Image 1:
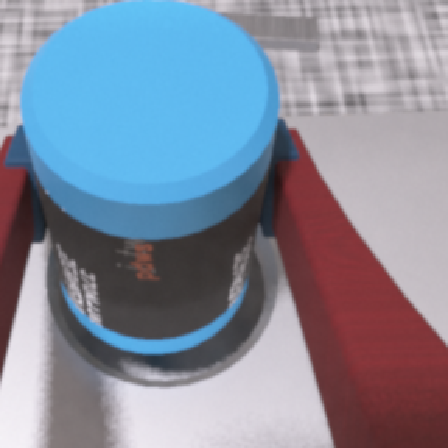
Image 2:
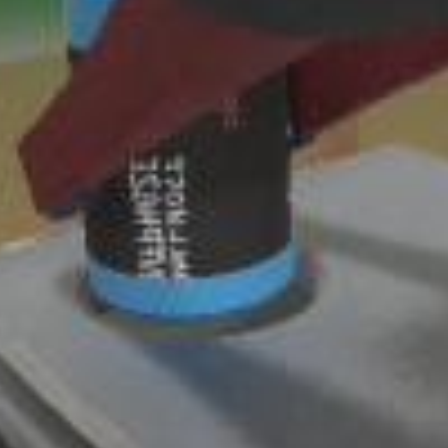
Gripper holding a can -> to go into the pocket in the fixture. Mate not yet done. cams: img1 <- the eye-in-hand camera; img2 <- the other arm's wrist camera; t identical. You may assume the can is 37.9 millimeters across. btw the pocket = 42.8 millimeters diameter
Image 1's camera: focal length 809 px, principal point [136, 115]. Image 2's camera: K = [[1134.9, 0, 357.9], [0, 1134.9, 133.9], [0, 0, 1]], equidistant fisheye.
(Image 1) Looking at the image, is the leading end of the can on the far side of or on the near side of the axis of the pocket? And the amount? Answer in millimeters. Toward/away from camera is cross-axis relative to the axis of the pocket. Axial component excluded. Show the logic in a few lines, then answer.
Image 1: leading end at [154, 265], pocket at [161, 271]
Image 2: leading end at [192, 279], pocket at [202, 280]
Let g be the gap along the axis, d the offset away from image 1's camera, and s the offset to the right in image 1
s ≈ -1.5 mm
In image 1 it looks 1.1 mm out along the axis: 0.43 g + 0.9 d + 0.01 s = 1.1
In image 2 it looks 0.3 mm out along the axis: 0.91 g + 0.36 d + 0.2 s = 0.3
Solving: g = 0.2 mm, d = 1.1 mm
Final answer: far side, 1.1 mm
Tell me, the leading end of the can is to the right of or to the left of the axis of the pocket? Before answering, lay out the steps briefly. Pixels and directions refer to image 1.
Leading end at [154, 265], pocket at [161, 271]
Gap along the axis ≈ 0.1 mm
Pushed straight in, it lands at [154, 265]
Its miss has a component of 7.2 px left
Scale that way ≈ 4.94 px/mm
Offset = 7.2 / 4.94 = 1.5 mm
Final answer: left
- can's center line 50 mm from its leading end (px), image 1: [150, 119]
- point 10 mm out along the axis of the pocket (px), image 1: [161, 248]
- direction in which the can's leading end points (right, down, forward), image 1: [0.03, 0.60, 0.80]
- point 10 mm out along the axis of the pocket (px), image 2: [198, 230]
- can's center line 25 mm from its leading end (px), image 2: [183, 151]
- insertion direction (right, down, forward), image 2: [0.01, 0.95, 0.30]
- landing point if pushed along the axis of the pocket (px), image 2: [192, 280]
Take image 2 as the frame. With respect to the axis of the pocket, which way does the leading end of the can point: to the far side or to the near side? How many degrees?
0°
